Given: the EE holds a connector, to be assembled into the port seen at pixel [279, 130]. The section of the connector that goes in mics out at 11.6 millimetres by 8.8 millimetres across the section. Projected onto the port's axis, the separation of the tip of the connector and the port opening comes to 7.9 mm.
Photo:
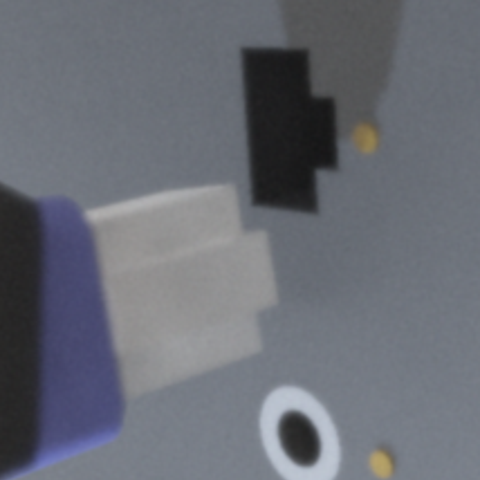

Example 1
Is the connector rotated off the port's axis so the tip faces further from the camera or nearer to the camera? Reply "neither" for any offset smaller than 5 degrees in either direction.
neither
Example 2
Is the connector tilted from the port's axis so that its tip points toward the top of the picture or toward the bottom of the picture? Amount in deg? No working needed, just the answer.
0 degrees
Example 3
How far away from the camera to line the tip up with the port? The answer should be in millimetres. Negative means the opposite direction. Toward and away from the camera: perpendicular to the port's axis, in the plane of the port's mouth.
-1.5
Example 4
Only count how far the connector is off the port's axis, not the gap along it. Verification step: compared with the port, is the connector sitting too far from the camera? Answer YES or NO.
YES
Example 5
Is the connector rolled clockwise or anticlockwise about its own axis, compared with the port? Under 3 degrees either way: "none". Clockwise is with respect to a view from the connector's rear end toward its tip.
Anticlockwise
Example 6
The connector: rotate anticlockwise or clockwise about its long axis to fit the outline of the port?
Clockwise
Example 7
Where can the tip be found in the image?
(216, 269)
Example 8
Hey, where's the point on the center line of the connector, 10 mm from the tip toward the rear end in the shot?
(112, 300)
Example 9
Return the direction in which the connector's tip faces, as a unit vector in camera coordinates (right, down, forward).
[0.74, -0.23, 0.64]
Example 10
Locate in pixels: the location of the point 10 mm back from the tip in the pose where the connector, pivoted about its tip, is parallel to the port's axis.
(107, 303)
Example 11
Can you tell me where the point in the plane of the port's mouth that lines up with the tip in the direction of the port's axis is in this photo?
(295, 244)
